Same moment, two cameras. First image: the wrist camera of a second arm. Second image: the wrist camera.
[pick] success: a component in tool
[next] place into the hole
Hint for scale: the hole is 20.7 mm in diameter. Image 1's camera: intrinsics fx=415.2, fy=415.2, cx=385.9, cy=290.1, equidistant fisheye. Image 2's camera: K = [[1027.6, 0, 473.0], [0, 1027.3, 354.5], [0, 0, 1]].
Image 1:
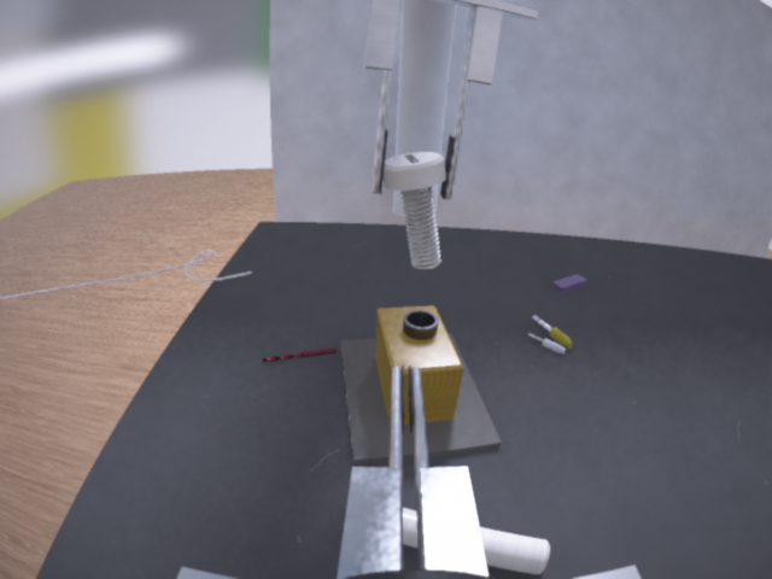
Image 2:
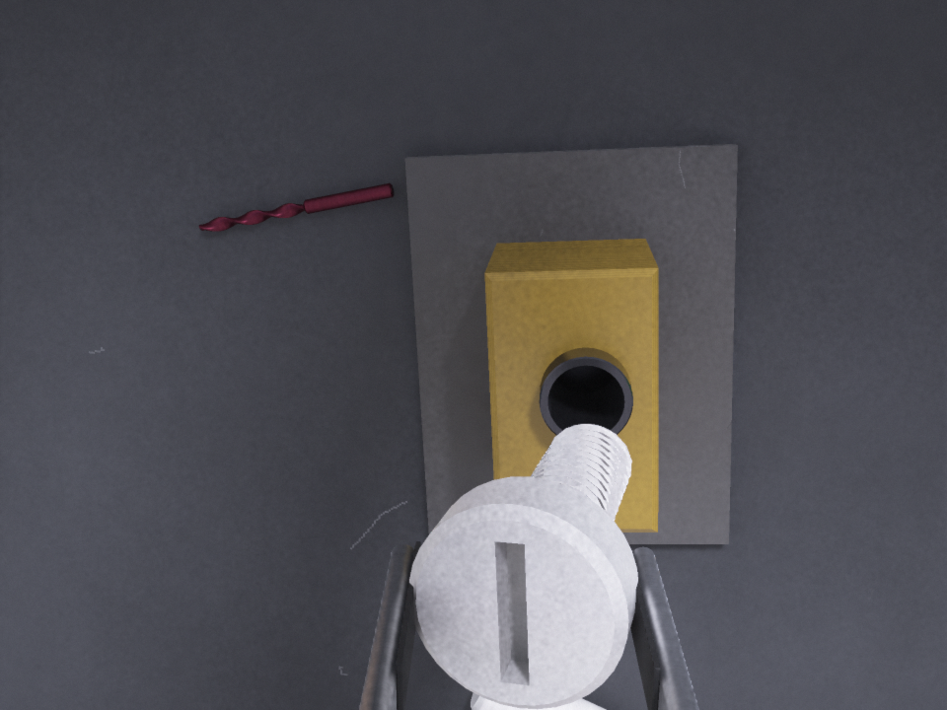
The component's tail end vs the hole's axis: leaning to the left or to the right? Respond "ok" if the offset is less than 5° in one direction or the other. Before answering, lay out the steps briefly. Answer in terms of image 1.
Leading end at (426, 262)
50 mm back along its center line: (416, 191)
If it were straight, that would be at (432, 189)
The difference has a component of 15.8 px to the left
At about 1.63 px/mm, that's 15.8 / 1.63 = 9.7 mm
Its tail end leans asin(9.7 / 50) = 11° that way, so its leading end points to the right
Answer: left
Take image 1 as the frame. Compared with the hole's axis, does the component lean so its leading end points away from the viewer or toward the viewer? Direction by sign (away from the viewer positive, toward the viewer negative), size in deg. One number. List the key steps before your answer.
If it were straight, the component would be seen about 65° from end-on
It's seen about 63° from end-on
Its tail end leans 65 - 63 = 2° toward the viewer, so its leading end points away from the viewer
Answer: 2
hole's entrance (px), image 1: (421, 319)
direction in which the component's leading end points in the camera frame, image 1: [0.16, 0.85, 0.50]
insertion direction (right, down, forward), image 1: [-0.04, 0.87, 0.49]
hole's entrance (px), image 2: (586, 402)
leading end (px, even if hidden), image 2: (589, 462)
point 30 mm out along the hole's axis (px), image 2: (588, 441)
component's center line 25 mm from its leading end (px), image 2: (567, 505)
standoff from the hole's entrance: 44.5 mm
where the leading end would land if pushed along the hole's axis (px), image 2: (586, 401)
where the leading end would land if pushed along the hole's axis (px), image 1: (421, 319)
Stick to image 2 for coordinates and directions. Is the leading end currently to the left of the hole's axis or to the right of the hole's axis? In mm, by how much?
0.1 mm right
